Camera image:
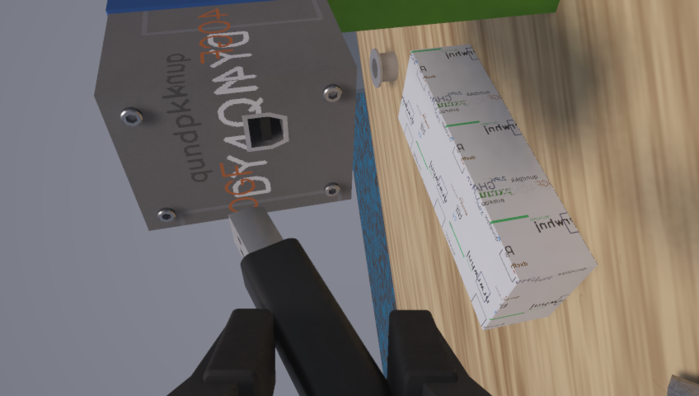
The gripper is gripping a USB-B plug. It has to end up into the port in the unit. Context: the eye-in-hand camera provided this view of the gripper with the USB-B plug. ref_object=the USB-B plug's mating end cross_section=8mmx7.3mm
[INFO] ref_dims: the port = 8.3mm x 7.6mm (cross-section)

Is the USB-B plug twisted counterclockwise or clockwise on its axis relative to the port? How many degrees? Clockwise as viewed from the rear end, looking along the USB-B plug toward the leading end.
0 degrees

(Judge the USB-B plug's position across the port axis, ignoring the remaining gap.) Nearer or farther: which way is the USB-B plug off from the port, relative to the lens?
Farther

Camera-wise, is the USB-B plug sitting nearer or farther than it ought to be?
farther

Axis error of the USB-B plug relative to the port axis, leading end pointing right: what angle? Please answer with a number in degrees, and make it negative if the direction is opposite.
-16

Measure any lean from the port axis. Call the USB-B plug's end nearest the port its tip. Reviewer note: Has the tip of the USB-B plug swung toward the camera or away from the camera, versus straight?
The tip has swung 2° away from the camera.

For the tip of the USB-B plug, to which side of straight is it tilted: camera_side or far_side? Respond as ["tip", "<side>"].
["tip", "far_side"]

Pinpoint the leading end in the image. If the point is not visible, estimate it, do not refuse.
(247, 221)

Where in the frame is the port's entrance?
(266, 131)

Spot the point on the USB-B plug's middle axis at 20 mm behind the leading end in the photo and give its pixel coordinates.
(287, 292)

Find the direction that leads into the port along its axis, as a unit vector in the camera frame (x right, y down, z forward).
[-0.23, -0.71, 0.66]

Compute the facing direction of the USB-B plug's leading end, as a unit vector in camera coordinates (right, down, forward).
[-0.49, -0.62, 0.62]

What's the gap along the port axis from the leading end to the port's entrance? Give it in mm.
20.1 mm

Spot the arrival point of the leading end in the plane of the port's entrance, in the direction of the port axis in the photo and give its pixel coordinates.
(239, 157)

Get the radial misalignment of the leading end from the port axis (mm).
9.4
